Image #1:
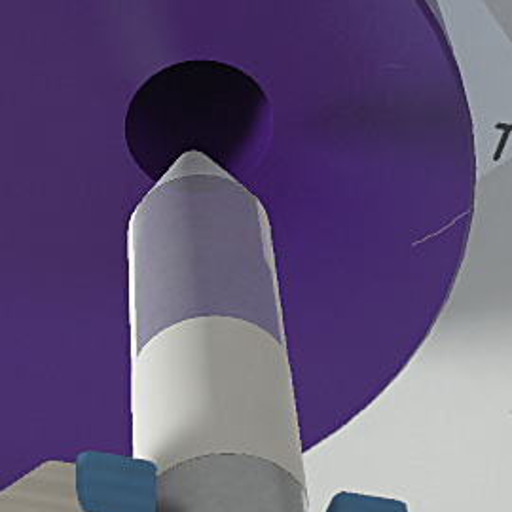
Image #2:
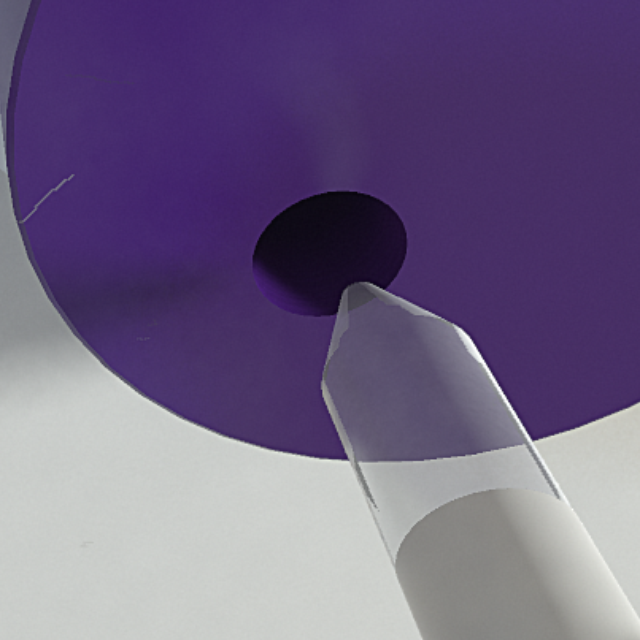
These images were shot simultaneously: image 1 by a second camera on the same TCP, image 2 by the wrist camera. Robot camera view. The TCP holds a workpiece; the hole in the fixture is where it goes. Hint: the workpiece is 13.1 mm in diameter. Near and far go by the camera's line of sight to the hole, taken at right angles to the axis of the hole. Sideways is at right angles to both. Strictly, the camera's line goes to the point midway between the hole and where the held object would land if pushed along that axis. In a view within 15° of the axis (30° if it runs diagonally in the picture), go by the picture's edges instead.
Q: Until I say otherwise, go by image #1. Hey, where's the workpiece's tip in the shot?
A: (193, 165)
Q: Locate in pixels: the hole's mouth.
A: (199, 128)
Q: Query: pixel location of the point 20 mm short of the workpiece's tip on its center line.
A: (203, 290)
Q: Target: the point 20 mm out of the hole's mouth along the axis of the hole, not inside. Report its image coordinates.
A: (209, 246)
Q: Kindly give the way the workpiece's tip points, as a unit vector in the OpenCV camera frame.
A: [-0.05, -0.74, 0.68]
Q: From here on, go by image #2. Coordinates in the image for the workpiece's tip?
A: (359, 296)
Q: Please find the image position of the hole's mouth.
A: (329, 255)
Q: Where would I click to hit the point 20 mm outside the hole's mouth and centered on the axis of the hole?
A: (393, 385)
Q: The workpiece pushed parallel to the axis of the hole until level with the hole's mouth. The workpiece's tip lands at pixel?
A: (338, 255)
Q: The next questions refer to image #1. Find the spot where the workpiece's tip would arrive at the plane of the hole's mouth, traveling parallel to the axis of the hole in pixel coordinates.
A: (190, 127)
